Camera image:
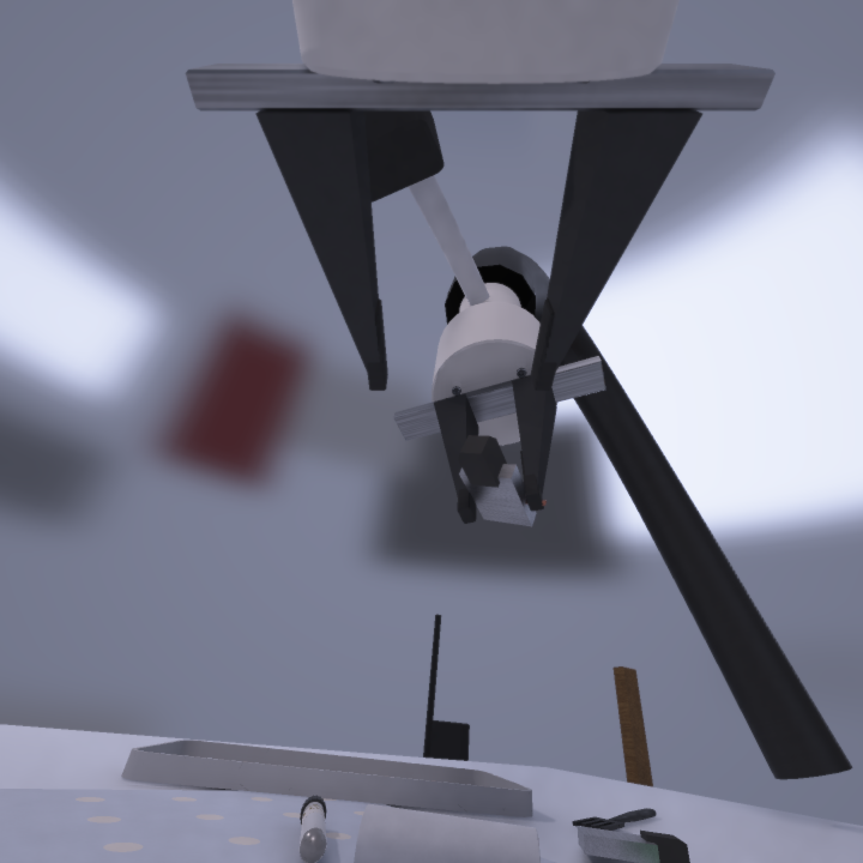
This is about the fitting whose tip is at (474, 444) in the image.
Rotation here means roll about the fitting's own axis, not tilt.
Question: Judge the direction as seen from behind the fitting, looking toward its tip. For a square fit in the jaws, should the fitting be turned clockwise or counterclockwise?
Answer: Clockwise
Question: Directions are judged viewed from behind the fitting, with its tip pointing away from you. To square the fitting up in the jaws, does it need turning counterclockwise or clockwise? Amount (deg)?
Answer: Clockwise, 22.3°
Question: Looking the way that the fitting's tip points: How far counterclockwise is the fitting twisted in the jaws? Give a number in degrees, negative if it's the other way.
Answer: +22.3
